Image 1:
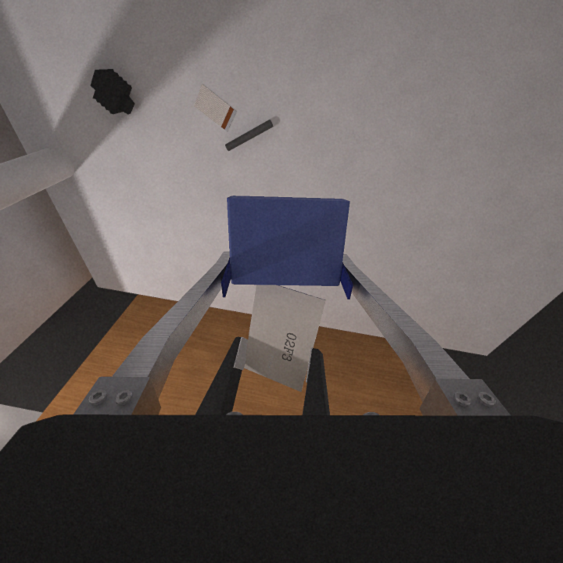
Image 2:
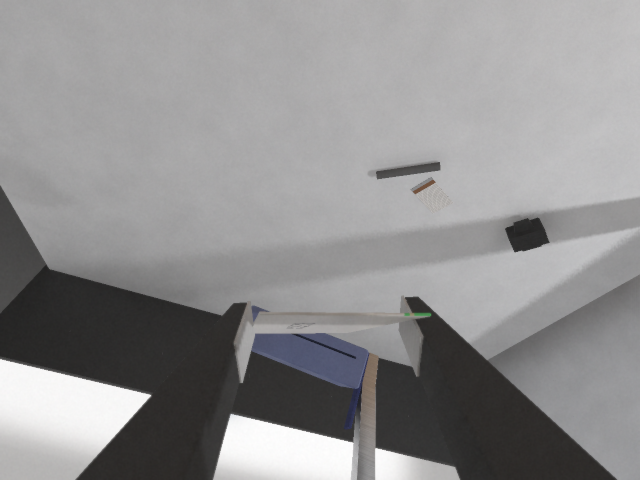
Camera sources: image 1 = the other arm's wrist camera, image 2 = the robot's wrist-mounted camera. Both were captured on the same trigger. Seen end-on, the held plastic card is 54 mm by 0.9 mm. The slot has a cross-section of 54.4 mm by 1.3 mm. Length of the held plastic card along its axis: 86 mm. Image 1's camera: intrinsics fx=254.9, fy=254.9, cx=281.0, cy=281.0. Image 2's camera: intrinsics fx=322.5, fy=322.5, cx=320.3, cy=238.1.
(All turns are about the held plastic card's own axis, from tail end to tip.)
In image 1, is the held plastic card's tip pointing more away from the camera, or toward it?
Toward

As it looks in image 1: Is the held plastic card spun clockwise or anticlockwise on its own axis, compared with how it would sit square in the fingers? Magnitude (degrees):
1° anticlockwise

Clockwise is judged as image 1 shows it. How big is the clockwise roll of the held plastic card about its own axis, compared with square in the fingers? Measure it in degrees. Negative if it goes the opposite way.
-1
